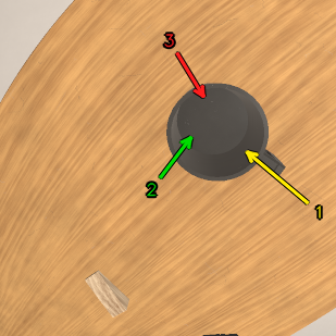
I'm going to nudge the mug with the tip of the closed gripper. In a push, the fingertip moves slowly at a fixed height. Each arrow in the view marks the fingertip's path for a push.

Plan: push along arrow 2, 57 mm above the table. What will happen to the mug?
It slides, and turns clockwise by about 20° (seen from above).
